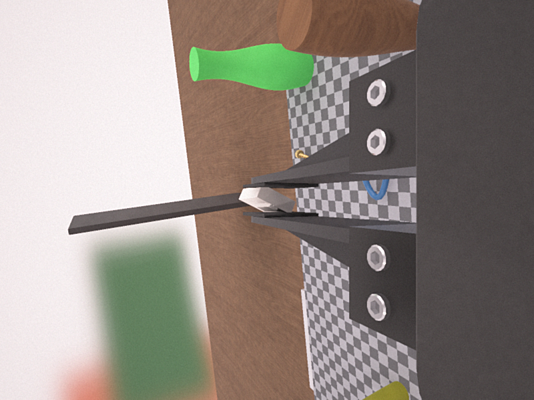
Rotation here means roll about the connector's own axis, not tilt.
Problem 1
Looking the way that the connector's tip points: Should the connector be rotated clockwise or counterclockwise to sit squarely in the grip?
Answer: Counterclockwise
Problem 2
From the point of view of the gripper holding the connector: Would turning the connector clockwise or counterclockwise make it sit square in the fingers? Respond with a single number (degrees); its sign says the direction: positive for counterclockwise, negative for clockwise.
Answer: 25
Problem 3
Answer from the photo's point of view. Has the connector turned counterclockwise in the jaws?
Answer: No
